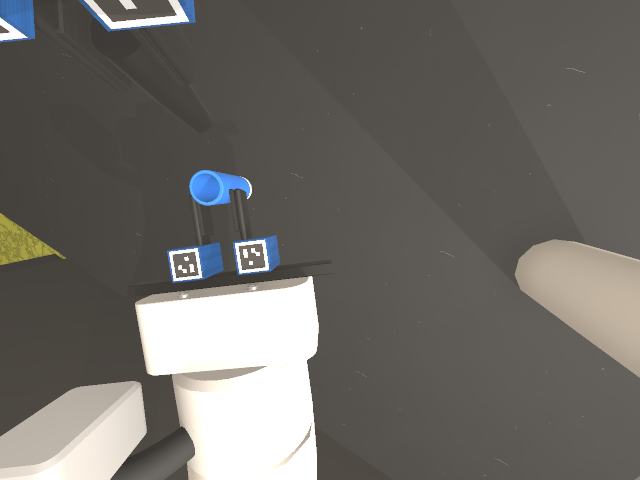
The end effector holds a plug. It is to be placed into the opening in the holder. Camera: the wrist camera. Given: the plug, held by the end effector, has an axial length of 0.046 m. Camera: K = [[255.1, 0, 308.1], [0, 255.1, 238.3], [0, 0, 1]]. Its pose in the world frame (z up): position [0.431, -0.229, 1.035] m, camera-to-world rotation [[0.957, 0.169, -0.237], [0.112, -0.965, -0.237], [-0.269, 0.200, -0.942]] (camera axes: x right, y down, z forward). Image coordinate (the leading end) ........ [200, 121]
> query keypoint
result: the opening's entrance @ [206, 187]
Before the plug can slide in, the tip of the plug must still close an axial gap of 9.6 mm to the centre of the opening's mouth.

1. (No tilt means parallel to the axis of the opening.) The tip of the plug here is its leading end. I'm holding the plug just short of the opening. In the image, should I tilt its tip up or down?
Up

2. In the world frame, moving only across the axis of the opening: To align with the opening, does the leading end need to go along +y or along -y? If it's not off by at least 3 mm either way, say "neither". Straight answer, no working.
-y

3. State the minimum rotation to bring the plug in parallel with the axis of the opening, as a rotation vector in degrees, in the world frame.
[11, -1, -2]

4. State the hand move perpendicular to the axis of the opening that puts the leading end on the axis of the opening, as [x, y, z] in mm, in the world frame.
[-0.4, -27.7, 1.7]
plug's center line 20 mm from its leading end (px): [175, 93]
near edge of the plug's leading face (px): [211, 124]
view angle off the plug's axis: 33.6°
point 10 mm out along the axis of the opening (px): [195, 187]
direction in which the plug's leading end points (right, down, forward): [0.02, 0.02, 1.00]
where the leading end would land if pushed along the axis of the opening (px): [210, 127]
